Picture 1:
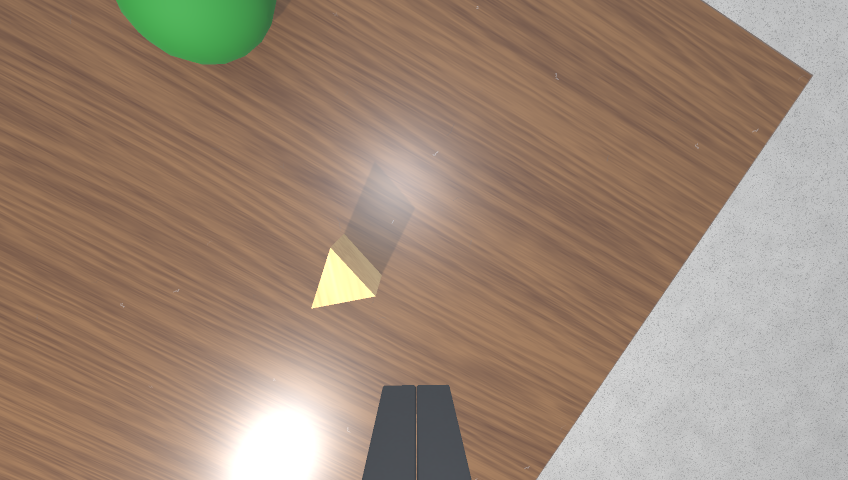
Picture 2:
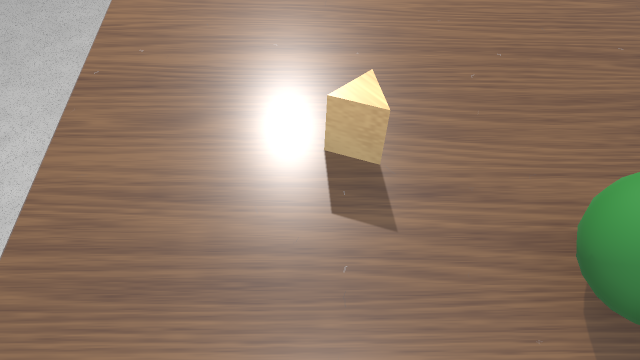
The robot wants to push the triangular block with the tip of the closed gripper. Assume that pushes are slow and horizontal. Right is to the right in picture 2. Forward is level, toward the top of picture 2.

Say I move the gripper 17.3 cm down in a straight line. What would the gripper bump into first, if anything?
The table
